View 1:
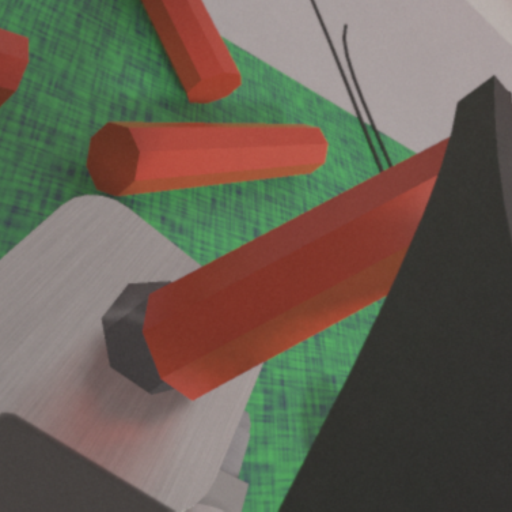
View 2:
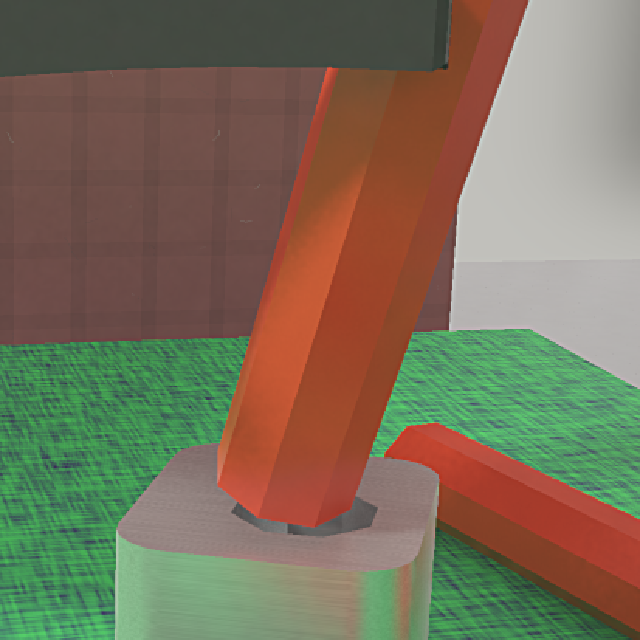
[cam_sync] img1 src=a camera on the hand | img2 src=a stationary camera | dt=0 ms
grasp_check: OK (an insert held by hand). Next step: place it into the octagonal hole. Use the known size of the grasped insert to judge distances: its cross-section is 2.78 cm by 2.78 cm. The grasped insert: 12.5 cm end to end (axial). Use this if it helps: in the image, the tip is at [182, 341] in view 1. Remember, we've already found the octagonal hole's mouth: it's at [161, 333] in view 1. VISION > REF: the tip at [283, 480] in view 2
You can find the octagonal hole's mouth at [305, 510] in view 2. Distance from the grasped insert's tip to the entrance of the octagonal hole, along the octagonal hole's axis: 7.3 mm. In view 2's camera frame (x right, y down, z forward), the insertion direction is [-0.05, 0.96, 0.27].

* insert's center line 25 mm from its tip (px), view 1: [272, 293]
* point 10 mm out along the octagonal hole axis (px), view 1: [186, 315]
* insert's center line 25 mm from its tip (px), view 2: [315, 381]
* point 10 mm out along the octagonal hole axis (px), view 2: [307, 464]
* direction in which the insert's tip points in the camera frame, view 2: [-0.26, 0.81, 0.53]
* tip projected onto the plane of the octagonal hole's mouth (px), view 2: [282, 513]
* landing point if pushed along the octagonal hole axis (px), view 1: [164, 354]

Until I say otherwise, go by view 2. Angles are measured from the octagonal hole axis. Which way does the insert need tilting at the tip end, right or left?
Right

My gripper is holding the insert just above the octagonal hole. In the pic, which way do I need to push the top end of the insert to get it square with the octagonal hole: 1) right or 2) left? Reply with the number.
2

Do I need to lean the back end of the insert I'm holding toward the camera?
No.

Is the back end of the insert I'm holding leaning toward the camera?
Yes.

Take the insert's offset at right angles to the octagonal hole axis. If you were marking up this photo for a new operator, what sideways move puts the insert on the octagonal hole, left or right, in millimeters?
Right, 5 mm

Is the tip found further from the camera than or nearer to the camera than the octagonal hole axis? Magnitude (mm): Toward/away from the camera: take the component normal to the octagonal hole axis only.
nearer, 3 mm

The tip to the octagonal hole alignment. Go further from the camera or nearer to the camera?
further

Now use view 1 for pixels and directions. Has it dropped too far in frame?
Yes
